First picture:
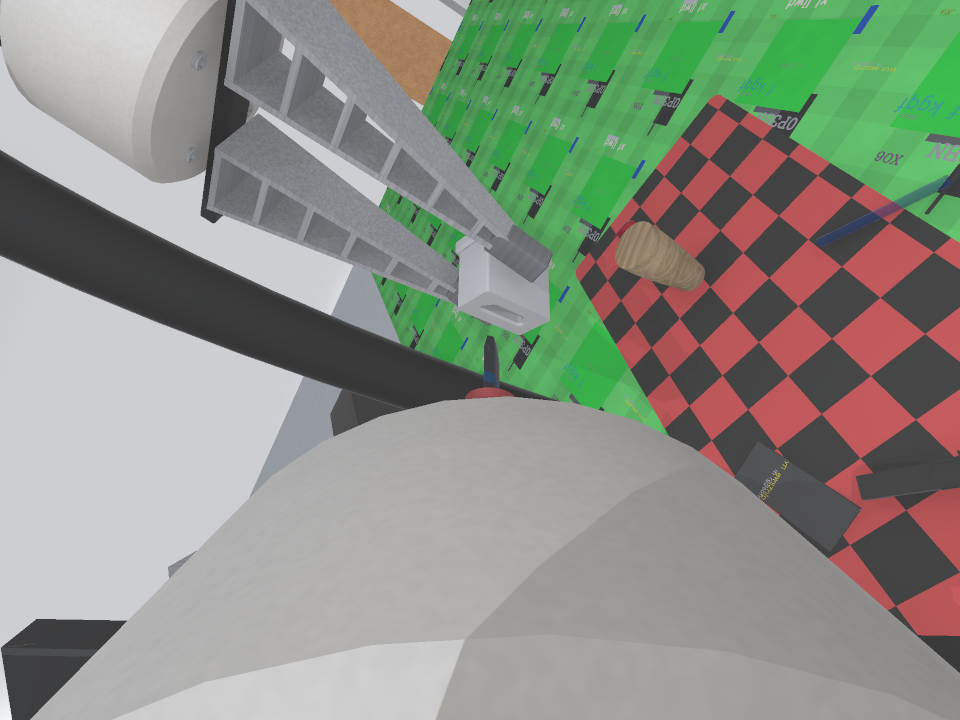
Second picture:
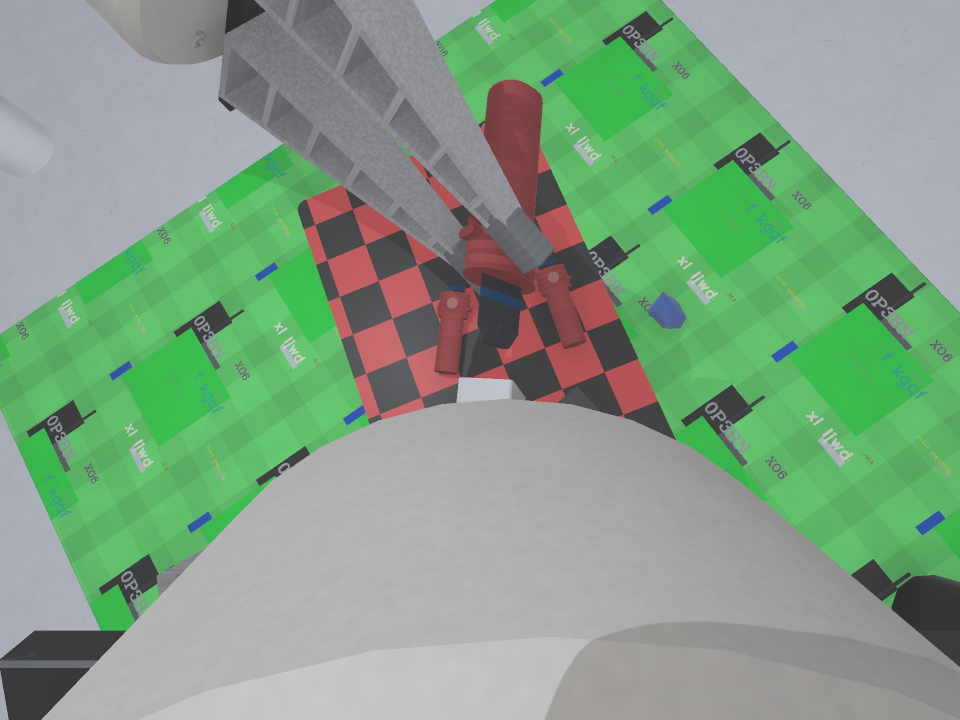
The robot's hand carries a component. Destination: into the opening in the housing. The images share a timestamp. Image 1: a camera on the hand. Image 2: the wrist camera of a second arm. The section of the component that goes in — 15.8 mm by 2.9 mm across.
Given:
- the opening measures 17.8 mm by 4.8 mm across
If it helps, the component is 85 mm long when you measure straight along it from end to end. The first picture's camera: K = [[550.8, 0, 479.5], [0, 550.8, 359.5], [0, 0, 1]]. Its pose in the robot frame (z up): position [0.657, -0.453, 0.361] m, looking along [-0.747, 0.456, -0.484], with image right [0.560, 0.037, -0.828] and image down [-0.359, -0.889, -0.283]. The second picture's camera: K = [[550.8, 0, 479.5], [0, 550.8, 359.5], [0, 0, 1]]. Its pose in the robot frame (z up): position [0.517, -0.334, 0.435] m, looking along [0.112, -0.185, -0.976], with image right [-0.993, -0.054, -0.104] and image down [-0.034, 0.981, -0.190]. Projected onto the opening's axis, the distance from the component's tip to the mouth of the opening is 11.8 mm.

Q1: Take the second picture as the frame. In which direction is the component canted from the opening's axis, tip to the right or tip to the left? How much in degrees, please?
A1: 0 degrees

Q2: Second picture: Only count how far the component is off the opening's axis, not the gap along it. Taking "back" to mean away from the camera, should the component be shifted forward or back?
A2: back

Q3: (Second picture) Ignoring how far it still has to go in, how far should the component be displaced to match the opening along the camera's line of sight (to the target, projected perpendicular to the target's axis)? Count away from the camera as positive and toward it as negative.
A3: +5 mm
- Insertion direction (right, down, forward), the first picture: [0.02, -0.91, 0.41]
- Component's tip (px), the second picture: (494, 345)
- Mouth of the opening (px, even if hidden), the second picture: (494, 388)
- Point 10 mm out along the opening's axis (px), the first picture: (504, 341)
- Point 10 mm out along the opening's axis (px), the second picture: (497, 356)

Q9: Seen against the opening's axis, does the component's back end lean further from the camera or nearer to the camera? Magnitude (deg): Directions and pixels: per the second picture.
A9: 0 degrees
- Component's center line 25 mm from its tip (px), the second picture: (500, 267)
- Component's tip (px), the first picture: (492, 342)

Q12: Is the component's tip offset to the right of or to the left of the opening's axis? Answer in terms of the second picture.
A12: Left

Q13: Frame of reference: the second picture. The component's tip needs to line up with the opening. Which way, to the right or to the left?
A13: Right
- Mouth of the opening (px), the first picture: (504, 314)
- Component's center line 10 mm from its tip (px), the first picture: (492, 371)
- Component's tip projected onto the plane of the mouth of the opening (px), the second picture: (490, 384)
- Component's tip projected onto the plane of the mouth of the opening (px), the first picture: (492, 309)

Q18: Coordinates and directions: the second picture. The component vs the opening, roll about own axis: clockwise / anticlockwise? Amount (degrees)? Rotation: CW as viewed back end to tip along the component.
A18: 40 degrees clockwise

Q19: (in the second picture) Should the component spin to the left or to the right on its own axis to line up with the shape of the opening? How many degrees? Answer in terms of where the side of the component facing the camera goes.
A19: 40 degrees right
